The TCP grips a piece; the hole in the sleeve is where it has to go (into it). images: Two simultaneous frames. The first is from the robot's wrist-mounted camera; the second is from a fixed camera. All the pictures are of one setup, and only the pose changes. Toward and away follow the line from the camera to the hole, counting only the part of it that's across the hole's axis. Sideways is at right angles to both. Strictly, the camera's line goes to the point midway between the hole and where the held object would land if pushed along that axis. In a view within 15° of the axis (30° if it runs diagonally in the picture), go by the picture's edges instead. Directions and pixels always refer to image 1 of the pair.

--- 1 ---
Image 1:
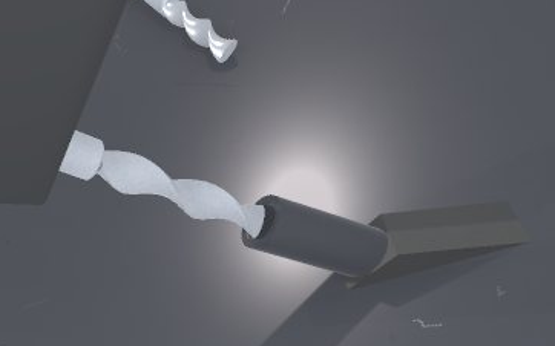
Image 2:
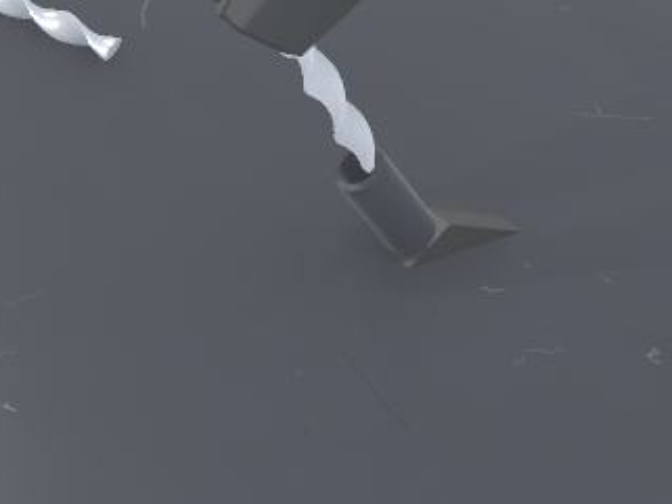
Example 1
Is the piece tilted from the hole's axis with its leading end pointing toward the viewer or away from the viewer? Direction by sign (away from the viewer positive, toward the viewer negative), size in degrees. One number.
+4

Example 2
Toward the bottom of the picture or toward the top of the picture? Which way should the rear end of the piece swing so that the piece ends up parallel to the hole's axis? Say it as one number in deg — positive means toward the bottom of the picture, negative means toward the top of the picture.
+3

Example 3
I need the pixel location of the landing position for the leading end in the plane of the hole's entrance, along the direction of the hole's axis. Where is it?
[269, 225]

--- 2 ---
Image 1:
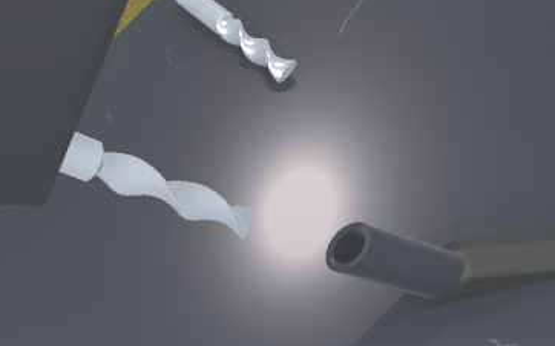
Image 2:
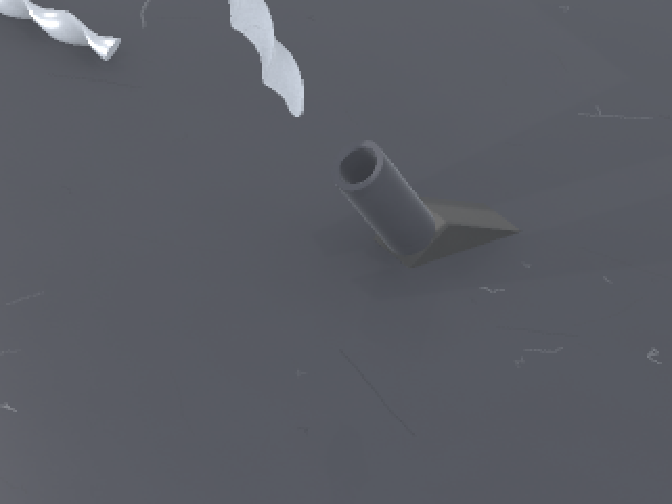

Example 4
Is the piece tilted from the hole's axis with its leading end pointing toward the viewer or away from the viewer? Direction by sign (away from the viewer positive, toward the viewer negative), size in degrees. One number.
+6

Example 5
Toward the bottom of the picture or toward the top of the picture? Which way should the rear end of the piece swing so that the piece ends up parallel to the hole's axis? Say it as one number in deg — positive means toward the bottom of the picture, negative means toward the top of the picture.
+4

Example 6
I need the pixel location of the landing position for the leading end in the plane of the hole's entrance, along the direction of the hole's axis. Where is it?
[341, 251]

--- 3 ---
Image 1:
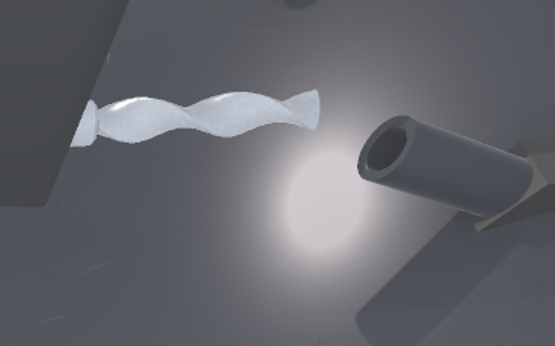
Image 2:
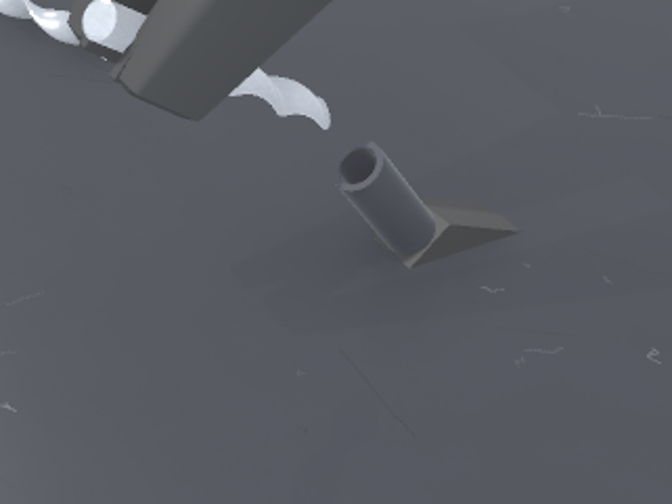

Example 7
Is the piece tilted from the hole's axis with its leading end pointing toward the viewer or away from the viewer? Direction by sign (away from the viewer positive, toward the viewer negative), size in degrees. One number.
-1

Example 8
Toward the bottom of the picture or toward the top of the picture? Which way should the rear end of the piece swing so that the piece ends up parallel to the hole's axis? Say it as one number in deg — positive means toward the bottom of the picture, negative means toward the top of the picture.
-17

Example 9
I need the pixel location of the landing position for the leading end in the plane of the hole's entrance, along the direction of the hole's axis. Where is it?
[388, 136]

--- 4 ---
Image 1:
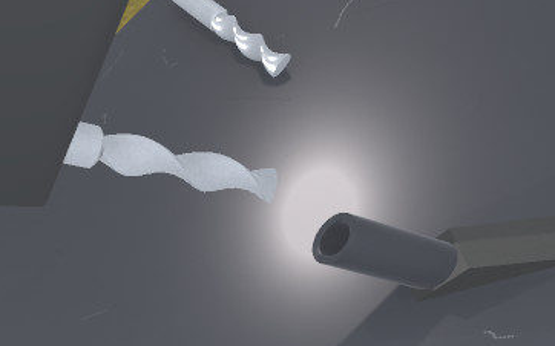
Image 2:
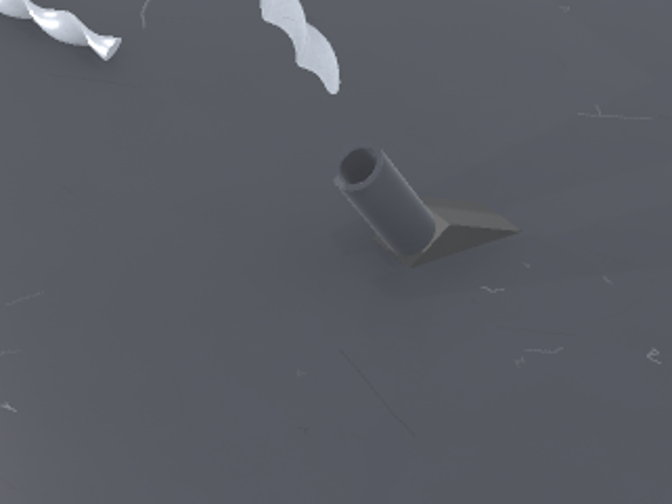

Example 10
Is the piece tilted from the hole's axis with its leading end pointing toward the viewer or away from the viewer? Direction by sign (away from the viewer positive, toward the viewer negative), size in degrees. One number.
+5

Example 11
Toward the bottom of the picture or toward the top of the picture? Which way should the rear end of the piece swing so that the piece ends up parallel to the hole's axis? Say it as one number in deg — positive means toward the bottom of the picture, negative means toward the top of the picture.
-3

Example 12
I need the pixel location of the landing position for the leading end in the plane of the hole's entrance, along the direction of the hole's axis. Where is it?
[357, 211]
